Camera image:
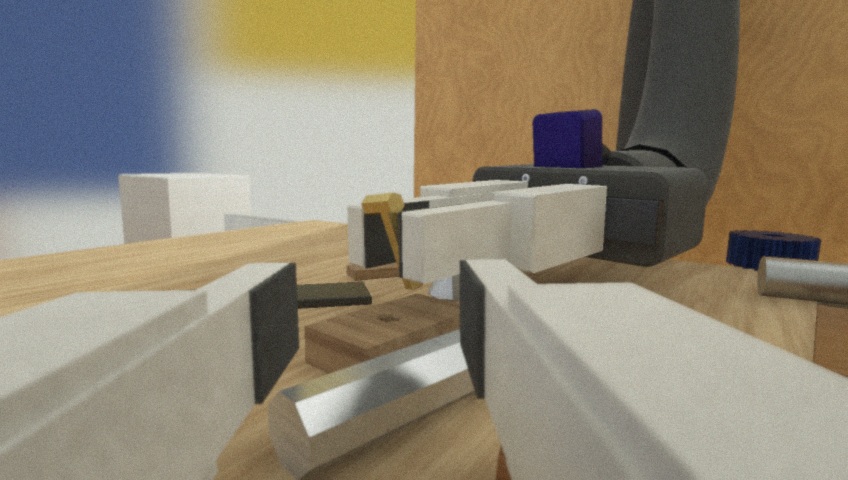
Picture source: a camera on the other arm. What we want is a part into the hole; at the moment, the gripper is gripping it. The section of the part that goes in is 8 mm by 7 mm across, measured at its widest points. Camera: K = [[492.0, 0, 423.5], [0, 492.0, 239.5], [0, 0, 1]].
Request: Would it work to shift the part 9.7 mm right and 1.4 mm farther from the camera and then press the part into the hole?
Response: Not yet. That move goes the wrong way. Swing the part's tail end 18° right and 6° farther from the camera, pivoting on its tip. Turn it 4° counterclockwise, as seen from its tail end. Shift the part 9.7 mm left and 1.4 mm farther from the camera. Then guide it straight in.
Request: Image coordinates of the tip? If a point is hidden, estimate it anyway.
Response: x=415, y=286
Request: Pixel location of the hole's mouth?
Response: x=389, y=317
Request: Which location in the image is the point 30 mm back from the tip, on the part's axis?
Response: x=391, y=212
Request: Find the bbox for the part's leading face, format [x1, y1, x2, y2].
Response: [407, 282, 423, 289]
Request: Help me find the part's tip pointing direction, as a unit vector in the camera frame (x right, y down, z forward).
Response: [0.28, 0.92, 0.26]
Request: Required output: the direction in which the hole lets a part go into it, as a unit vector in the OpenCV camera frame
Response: [-0.02, 0.99, 0.16]
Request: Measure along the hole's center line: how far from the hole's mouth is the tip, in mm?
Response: 13.0 mm
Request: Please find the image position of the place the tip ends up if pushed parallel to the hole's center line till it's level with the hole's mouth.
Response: x=414, y=319
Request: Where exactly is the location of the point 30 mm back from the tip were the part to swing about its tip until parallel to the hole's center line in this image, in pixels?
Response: x=416, y=207
